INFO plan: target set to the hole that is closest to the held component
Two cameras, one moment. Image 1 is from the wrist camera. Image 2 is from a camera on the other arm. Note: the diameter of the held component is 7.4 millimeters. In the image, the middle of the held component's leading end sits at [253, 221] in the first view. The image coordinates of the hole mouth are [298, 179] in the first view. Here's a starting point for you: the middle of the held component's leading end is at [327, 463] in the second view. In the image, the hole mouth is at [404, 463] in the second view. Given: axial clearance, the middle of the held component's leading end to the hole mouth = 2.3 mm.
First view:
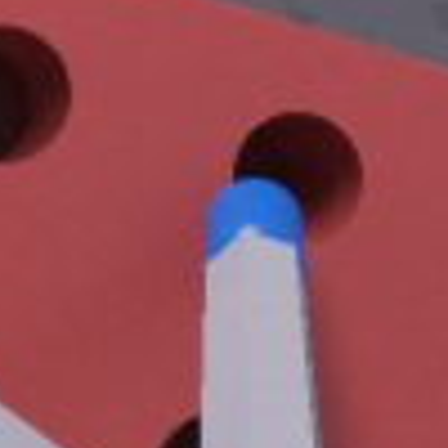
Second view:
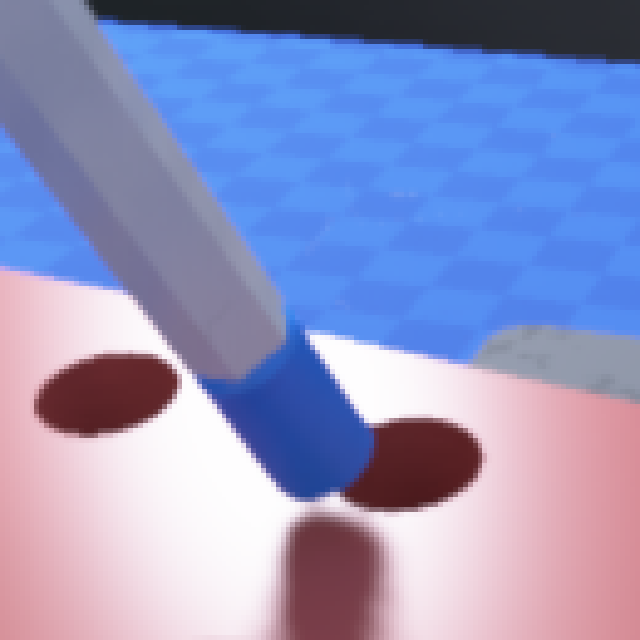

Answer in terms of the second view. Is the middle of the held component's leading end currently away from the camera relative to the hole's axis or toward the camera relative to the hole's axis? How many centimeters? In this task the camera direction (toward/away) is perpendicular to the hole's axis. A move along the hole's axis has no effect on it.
toward, 0.18 cm
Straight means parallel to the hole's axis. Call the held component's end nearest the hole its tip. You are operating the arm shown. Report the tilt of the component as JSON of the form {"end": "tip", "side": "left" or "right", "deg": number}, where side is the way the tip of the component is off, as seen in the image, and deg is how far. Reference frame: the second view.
{"end": "tip", "side": "right", "deg": 18}
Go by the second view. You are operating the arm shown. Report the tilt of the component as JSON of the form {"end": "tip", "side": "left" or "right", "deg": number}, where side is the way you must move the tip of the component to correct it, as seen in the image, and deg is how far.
{"end": "tip", "side": "left", "deg": 18}
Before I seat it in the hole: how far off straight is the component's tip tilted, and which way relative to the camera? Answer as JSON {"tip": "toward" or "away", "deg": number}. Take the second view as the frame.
{"tip": "away", "deg": 13}
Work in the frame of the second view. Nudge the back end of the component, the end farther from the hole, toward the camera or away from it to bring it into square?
Away from it
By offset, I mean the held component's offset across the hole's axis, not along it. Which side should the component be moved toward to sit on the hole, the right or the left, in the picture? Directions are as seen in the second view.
right
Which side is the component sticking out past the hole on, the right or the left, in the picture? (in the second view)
left
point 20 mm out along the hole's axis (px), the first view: [371, 176]
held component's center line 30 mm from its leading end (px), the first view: [259, 365]
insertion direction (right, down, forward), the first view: [-0.20, 0.07, 0.98]
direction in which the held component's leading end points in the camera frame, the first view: [0.02, -0.23, 0.97]
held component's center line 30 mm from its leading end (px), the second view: [104, 152]
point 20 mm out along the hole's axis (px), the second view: [367, 204]
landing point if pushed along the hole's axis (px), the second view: [332, 491]
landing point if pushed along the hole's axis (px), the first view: [247, 221]
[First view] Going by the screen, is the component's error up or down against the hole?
The error is down on the screen.
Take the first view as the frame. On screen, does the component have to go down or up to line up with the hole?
Up
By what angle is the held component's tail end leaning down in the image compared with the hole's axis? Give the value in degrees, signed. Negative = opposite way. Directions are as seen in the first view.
+17
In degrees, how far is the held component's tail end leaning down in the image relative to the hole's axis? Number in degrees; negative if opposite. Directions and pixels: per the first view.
+17
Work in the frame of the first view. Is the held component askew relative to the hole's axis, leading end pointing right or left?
right
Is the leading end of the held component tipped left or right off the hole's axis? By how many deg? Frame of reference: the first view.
right, 13°
